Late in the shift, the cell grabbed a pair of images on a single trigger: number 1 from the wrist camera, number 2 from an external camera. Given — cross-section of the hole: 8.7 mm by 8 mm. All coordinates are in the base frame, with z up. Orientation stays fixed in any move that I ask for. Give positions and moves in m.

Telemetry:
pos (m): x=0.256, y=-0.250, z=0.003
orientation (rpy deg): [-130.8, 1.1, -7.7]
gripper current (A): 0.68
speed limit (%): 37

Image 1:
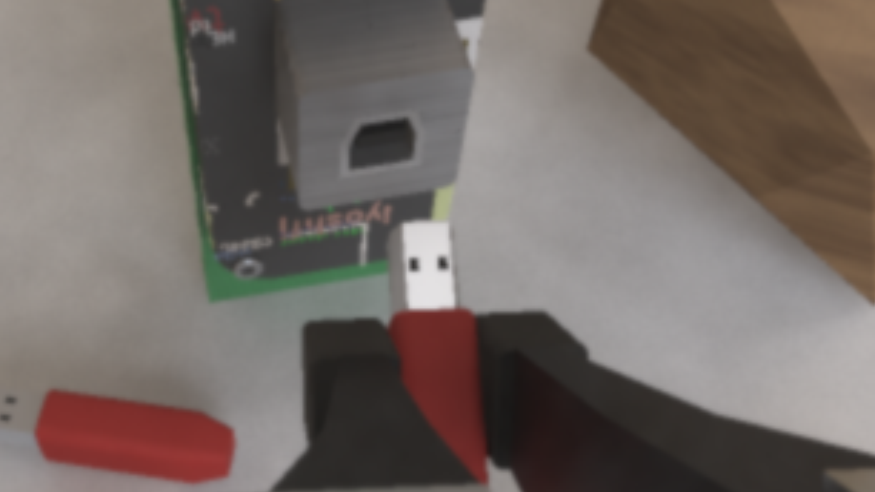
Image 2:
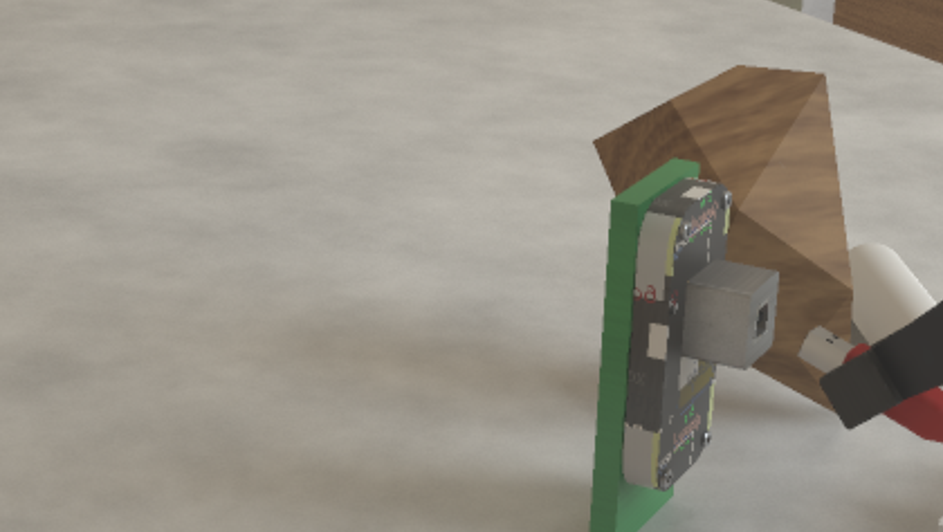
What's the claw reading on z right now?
0.003

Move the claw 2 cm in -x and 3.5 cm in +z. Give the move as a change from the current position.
x=-0.020, y=0.000, z=0.035

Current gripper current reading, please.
0.68 A
